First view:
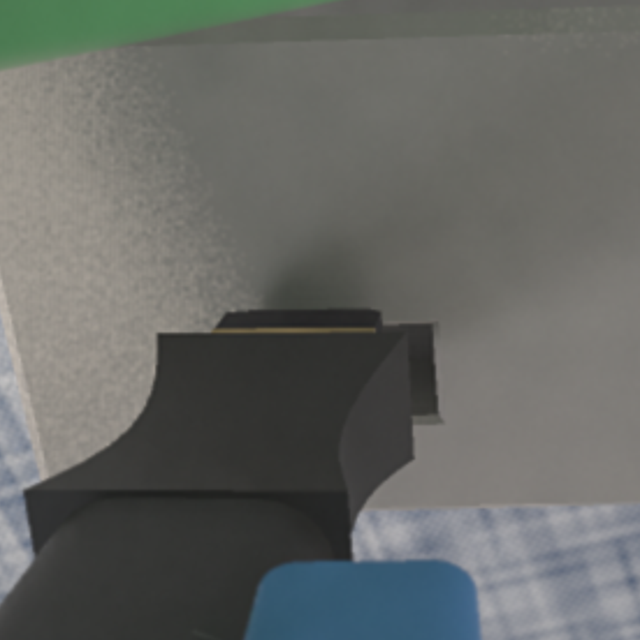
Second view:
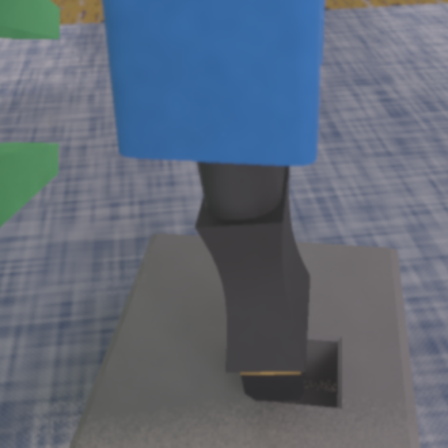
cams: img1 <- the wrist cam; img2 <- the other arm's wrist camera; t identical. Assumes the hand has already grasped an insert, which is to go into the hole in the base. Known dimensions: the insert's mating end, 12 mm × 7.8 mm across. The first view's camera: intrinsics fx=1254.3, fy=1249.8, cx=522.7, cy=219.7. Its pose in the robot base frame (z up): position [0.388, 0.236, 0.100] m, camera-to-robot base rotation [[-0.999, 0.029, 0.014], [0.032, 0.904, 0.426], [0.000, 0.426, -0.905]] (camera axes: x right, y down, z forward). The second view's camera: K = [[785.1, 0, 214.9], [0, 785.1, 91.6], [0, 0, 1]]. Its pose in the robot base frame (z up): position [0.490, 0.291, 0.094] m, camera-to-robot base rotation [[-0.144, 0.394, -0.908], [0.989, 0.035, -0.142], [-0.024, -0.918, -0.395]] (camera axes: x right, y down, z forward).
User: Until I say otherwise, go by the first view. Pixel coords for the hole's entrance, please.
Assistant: [355, 375]

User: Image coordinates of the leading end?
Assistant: [315, 343]

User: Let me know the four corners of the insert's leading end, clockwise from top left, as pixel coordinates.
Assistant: [255, 309], [369, 308], [374, 377], [262, 377]

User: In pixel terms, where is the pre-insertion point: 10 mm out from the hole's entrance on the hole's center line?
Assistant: [338, 448]

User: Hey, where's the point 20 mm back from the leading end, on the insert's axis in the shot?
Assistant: [249, 467]

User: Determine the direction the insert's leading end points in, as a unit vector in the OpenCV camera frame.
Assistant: [0.05, -0.30, 0.95]

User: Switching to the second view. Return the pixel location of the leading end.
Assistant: [279, 374]

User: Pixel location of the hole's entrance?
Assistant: [306, 367]

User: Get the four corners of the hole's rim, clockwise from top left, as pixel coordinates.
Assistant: [278, 333], [338, 338], [337, 404], [271, 398]

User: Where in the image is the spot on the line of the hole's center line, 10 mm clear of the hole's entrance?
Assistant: [308, 310]

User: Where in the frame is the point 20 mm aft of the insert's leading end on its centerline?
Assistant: [259, 258]

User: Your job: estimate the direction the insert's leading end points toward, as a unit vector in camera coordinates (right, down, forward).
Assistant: [0.16, 0.89, 0.42]

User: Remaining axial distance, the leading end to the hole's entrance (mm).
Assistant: 0.8 mm

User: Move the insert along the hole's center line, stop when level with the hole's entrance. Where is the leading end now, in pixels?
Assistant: [279, 379]

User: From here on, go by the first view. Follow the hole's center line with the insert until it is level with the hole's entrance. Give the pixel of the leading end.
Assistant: [317, 338]

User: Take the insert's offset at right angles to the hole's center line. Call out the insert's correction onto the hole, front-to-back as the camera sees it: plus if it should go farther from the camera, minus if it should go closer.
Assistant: +2.6 mm

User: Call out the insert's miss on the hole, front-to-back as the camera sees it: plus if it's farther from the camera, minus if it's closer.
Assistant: -2.6 mm

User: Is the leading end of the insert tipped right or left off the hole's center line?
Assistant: right

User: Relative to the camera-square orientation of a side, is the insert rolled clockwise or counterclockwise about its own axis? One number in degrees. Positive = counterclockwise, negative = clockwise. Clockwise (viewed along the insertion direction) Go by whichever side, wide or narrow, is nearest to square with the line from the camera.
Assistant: 30

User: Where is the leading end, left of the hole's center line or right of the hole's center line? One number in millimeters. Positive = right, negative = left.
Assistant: -3.7

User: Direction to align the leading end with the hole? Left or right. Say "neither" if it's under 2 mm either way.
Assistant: right

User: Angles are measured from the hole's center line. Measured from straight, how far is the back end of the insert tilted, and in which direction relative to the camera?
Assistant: 6°, toward the camera
